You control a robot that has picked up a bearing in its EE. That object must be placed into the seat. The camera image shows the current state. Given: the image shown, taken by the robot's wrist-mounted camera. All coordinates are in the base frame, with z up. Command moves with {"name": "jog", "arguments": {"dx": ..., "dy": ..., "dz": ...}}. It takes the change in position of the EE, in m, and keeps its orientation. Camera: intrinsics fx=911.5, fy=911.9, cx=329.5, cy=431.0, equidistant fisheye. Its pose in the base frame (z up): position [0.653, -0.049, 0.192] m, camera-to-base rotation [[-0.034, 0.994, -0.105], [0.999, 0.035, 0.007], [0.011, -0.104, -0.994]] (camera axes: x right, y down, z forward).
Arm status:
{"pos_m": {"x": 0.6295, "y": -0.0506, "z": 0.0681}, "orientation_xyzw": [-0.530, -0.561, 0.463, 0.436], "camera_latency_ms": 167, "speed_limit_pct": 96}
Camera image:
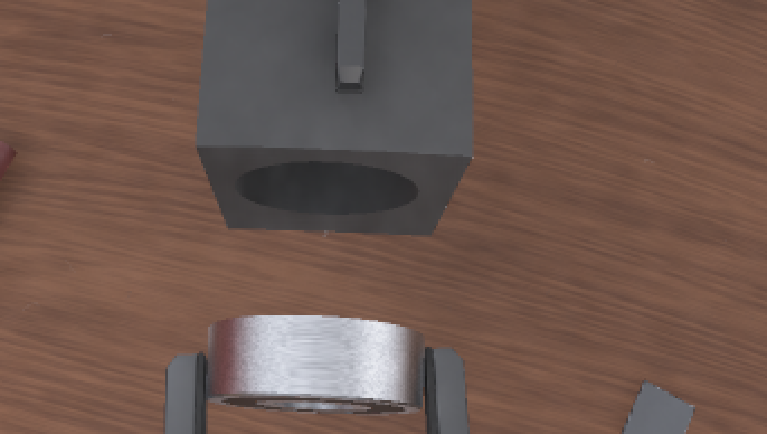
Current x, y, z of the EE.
{"x": 0.6295, "y": -0.0506, "z": 0.0681}
